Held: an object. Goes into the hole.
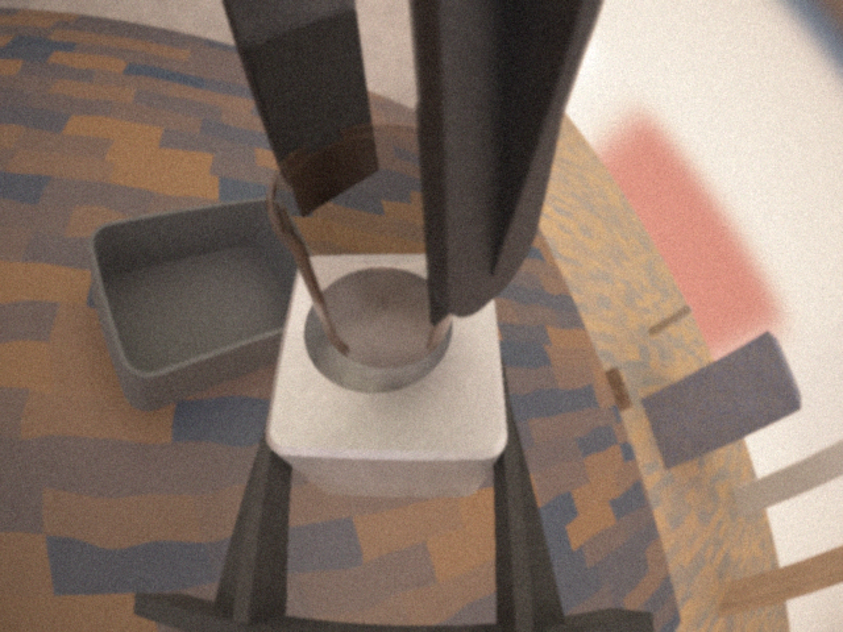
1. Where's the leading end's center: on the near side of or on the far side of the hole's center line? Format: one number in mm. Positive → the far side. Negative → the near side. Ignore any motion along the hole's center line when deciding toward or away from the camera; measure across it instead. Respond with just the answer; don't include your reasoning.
1
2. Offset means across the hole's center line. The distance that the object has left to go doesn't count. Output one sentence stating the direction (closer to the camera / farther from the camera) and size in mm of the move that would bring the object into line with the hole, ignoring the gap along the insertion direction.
Move it 1 mm closer to the camera.
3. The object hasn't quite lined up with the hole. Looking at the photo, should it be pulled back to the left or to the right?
It should be pulled back to the left.
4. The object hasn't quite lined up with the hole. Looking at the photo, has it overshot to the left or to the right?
It has overshot to the right.
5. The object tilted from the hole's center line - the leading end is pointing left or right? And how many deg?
left, 4.0°
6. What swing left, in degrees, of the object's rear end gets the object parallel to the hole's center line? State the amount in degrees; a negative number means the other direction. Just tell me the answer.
4.0
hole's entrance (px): (377,324)
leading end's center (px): (385,310)
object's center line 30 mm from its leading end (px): (384,216)
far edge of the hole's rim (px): (368,267)
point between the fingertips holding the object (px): (400,233)
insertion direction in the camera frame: [0.00, 0.55, 0.84]
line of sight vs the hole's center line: 33.5°
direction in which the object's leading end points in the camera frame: [-0.07, 0.54, 0.84]
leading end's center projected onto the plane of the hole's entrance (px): (387,320)
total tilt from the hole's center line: 4.1°
